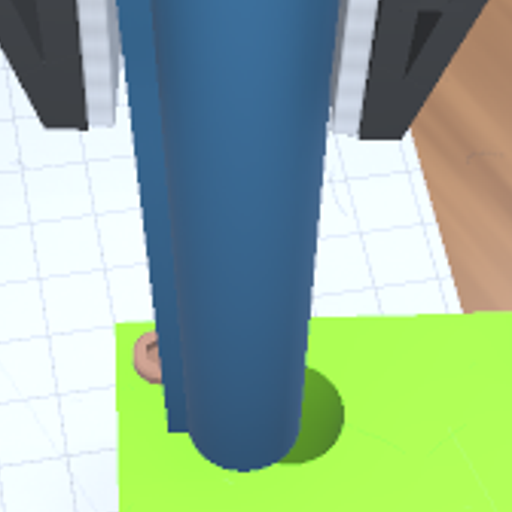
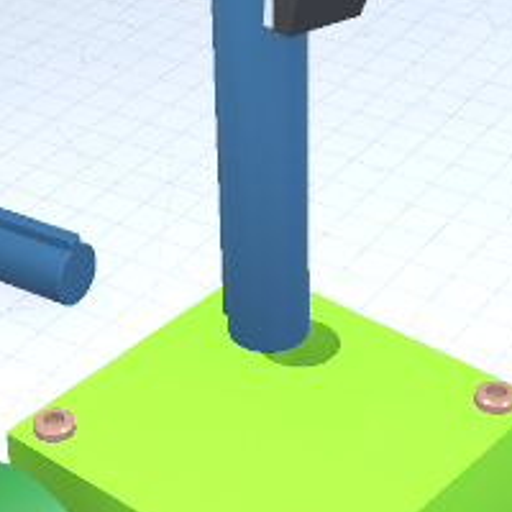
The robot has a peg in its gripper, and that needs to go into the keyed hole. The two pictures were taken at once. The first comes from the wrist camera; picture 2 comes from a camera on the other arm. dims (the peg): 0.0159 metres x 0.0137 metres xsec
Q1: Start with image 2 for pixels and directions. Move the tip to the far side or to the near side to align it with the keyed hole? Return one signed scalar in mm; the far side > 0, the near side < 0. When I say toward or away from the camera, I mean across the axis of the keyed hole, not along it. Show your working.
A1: Image 2: tip at x=268, y=330, keyed hole at x=298, y=342
Image 1: tip at x=243, y=421, keyed hole at x=287, y=412
Let g be the gap along the axis, d the offset away from image 2's camera, and s the offset to the right in image 2
s ≈ -5.1 mm
In image 2 it looks 1.8 mm out along the axis: 0.8 g + 0.6 d + 0.01 s = 1.8
In image 1 it looks -5.1 mm across the axis (right is positive): -0.77 d + 0.63 s = -5.1
Solving: g = 0.5 mm, d = 2.5 mm
So: -2.5
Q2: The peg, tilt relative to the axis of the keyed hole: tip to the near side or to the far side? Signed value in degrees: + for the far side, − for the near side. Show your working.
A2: Tip at x=268, y=330
50 mm back along its center line: x=263, y=60
If it were straight, that would be at x=271, y=65
The difference has a component of 5.7 px to the far side
At about 3.04 px/mm, that's 5.7 / 3.04 = 1.9 mm
Its back end leans asin(1.9 / 50) = 2° that way, so its tip points to the near side
So: -2
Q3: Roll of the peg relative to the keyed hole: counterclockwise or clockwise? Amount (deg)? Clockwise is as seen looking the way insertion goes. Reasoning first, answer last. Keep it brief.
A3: Across its tip, its midline runs from x=235, y=313 to x=303, y=348
Matched to the keyed hole, that would run from x=232, y=315 to x=305, y=347
So it's rolled about 4° clockwise
So: Clockwise, 4 degrees
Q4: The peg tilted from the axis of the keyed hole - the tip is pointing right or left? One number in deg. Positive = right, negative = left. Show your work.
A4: Tip at x=268, y=330
50 mm back along its center line: x=263, y=60
If it were straight, that would be at x=271, y=65
The difference has a component of 8.5 px left
At about 6.58 px/mm, that's 8.5 / 6.58 = 1.3 mm
Its back end leans asin(1.3 / 50) = 1° that way, so its tip points right
So: 1
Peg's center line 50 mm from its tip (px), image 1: x=244, y=148
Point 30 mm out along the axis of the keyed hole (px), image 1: x=311, y=275
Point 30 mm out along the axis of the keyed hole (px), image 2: x=302, y=189
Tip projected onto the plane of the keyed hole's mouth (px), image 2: x=268, y=333
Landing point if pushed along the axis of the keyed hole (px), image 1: x=243, y=423
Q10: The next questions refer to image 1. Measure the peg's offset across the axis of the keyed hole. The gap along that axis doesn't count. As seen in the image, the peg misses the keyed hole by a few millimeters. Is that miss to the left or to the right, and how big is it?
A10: To the left, 5.1 mm
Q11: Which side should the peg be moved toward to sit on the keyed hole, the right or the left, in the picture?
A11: right
